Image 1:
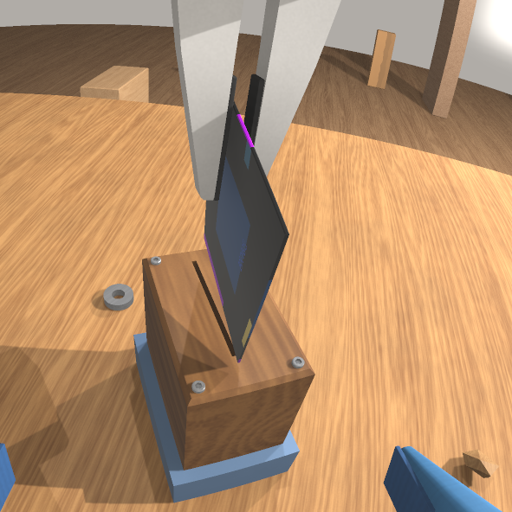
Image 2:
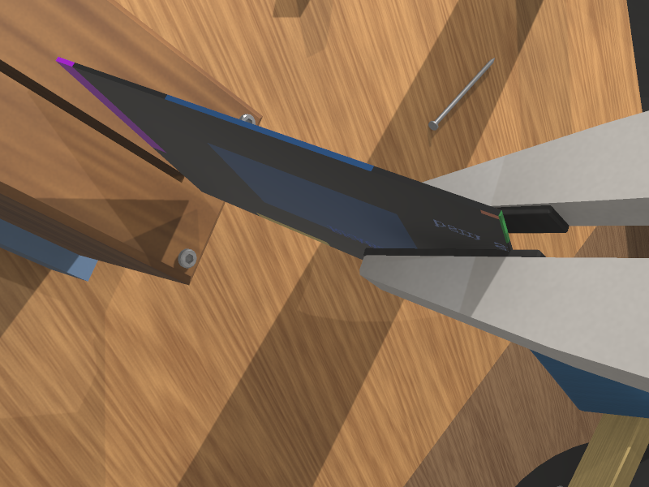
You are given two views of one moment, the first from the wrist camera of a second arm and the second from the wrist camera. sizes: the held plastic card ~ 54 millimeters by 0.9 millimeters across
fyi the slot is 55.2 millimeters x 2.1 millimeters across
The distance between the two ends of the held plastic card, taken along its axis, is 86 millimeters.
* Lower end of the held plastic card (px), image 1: [220, 296]
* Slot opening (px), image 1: [212, 303]
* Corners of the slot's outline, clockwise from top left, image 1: [191, 261], [196, 261], [237, 354], [231, 356]
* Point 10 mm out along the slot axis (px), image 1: [214, 286]
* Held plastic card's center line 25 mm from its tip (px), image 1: [225, 265]
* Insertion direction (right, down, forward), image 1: [-0.04, 0.77, 0.64]
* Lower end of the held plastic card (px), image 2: [140, 134]
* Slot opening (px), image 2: [88, 120]
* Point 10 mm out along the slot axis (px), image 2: [110, 119]
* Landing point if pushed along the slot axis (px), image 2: [115, 134]
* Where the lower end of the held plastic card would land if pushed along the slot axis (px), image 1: [218, 315]

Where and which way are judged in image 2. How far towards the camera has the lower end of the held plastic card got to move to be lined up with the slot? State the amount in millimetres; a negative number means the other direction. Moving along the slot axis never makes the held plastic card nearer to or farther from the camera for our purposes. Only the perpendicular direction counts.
6.1

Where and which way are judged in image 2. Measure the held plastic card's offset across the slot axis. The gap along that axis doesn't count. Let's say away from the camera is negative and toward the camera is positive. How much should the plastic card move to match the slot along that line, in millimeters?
+6.1 mm

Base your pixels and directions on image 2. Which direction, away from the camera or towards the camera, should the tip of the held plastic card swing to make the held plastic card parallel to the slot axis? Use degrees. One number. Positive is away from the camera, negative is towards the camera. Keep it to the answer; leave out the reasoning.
13

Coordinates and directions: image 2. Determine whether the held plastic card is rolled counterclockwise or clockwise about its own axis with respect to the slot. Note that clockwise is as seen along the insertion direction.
Clockwise

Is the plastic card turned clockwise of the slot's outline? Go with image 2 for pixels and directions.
Yes.

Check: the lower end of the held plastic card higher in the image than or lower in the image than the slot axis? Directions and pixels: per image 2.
Lower
